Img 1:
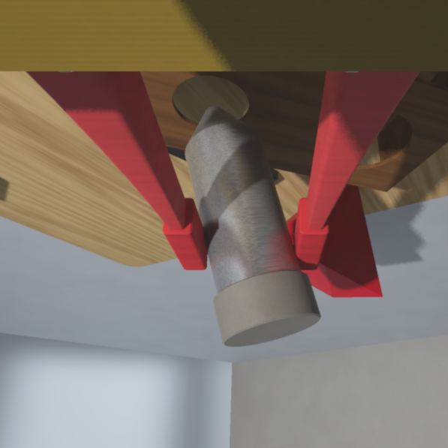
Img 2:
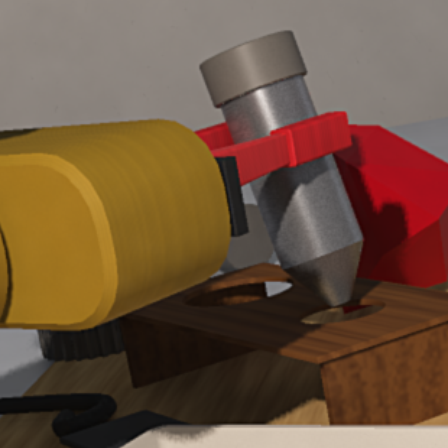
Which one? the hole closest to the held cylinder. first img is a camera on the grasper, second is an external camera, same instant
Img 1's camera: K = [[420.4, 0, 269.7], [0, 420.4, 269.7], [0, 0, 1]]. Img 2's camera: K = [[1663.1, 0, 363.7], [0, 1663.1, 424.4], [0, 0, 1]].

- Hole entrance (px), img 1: [211, 105]
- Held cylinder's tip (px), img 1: [213, 112]
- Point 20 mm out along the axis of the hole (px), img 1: [208, 146]
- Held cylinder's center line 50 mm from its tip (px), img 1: [242, 219]
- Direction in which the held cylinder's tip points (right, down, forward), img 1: [-0.26, -0.91, 0.32]
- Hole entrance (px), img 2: [341, 311]
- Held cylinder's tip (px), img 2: [341, 303]
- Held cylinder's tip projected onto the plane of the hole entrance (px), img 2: [342, 309]
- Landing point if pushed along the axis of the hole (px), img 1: [214, 107]
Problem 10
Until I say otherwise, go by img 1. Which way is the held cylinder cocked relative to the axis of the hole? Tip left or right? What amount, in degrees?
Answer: Left, 14.7 deg
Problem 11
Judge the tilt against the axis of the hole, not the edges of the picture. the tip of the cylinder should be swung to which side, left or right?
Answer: right
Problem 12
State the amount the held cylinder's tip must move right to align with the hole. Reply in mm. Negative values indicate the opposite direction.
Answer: -1.2
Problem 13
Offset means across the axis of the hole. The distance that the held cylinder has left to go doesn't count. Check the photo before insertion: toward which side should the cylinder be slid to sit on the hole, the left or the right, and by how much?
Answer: The left, 1.2 mm
